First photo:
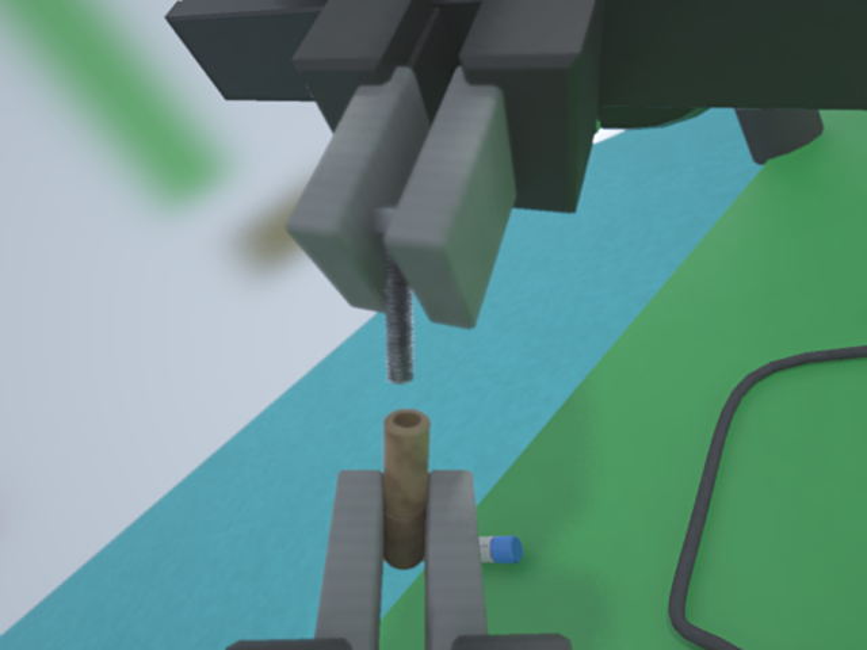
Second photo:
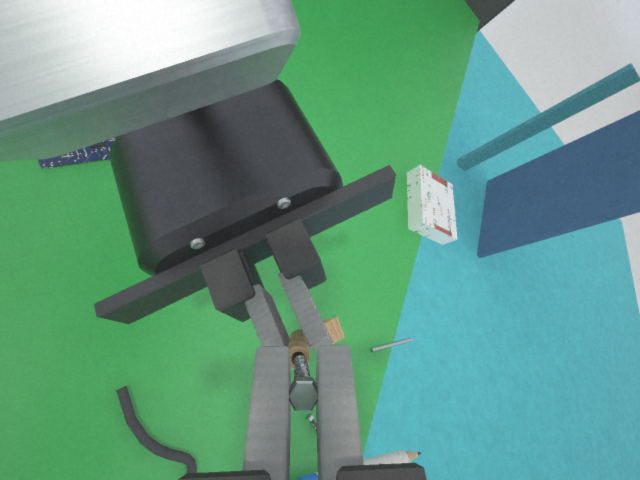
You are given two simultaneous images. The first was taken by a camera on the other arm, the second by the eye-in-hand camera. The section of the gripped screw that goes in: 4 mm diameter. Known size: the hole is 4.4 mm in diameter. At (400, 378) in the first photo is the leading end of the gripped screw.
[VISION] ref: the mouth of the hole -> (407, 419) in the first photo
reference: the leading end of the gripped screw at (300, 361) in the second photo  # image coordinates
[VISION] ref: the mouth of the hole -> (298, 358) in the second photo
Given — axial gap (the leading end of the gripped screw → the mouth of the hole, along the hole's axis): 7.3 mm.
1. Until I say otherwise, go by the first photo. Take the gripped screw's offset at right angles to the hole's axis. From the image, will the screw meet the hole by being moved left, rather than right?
No
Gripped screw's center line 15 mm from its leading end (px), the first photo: (398, 278)

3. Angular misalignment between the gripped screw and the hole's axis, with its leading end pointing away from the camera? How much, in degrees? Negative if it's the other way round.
-1

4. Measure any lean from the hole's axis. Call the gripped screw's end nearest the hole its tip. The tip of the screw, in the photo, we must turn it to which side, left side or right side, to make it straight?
left
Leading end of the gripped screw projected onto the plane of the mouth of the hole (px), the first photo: (399, 422)
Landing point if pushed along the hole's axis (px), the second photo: (300, 354)
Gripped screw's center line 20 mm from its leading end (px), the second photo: (303, 388)
